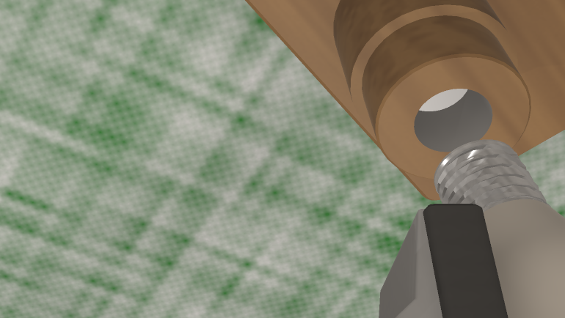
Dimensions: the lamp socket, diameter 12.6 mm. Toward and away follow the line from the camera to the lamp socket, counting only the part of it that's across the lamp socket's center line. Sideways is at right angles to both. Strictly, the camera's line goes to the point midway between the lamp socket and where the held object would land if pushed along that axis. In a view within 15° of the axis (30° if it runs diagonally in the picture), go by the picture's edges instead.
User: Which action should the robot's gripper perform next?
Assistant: Swing the gripped bulb's rear end 2.8° to the left and 5.5° nearer to the camera, pivoting on its leading end. Move the gripped bulb 7.3 mm further from the camera. Then slide it straight in.
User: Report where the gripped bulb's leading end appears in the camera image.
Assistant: [474, 170]
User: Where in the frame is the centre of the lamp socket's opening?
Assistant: [453, 121]
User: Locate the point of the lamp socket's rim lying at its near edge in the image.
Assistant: [440, 92]
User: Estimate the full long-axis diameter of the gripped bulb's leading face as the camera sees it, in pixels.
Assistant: 87
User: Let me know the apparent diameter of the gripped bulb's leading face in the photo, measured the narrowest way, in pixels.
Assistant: 57
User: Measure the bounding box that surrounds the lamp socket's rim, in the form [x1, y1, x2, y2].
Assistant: [414, 88, 492, 151]
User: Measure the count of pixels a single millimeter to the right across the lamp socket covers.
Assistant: 6.4
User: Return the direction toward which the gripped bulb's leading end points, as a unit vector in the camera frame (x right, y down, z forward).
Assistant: [-0.09, -0.60, 0.79]
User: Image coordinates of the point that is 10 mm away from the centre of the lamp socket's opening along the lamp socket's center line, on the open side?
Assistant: [470, 158]
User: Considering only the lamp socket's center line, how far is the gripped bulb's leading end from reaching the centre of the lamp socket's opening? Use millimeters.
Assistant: 20.8 mm
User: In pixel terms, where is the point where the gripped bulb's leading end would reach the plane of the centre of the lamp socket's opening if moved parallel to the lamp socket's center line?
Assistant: [436, 88]
